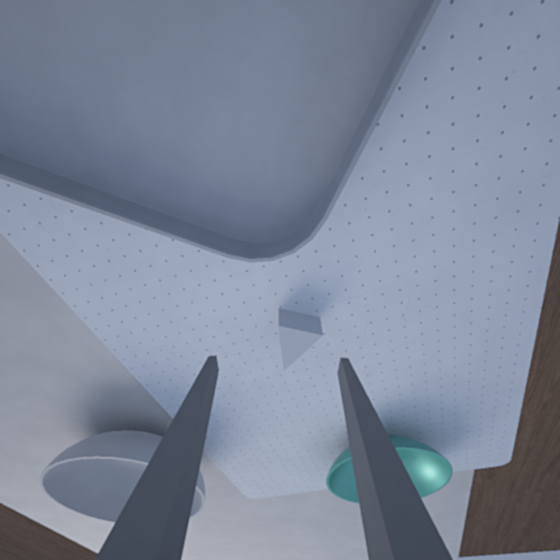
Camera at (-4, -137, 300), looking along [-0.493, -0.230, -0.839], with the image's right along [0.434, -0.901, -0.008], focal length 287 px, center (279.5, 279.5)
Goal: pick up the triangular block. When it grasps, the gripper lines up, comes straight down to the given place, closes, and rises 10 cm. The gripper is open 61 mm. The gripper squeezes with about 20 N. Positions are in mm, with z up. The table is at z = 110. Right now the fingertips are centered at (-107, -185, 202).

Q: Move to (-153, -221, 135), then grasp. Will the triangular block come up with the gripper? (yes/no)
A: no

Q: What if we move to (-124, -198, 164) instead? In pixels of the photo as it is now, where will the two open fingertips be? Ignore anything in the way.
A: (238, 340) and (331, 341)

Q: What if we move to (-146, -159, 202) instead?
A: (148, 393) and (260, 394)

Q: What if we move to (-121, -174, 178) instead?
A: (200, 339) and (303, 341)

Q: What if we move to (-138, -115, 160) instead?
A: (107, 307) and (205, 309)
